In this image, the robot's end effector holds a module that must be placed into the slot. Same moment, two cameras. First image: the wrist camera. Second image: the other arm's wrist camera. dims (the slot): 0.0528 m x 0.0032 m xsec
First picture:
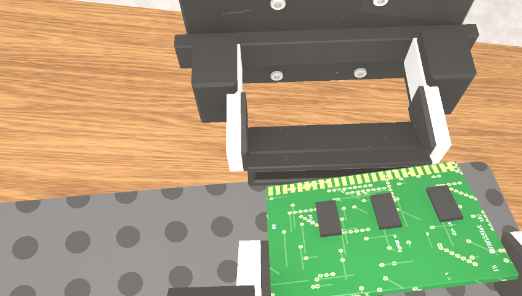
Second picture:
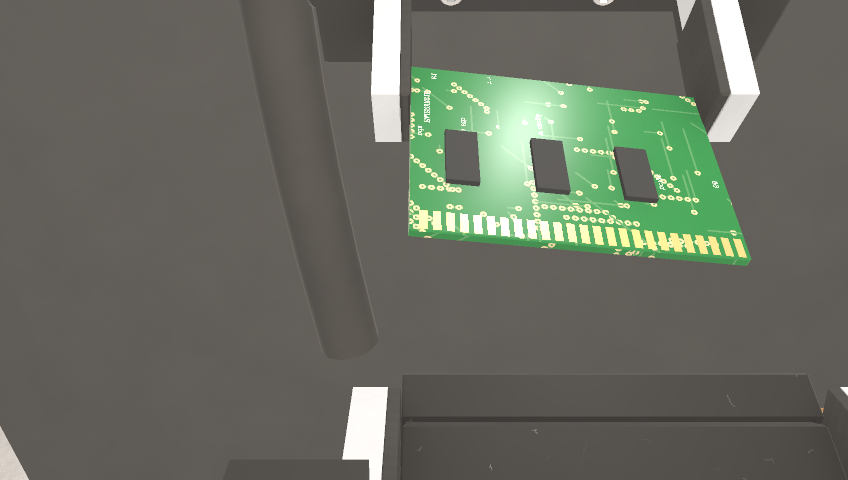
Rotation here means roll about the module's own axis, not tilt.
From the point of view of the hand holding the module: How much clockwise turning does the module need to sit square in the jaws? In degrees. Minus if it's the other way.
8
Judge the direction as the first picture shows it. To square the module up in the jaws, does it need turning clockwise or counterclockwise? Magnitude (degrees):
clockwise, 8°
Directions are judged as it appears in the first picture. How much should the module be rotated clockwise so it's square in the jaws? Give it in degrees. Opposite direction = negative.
8
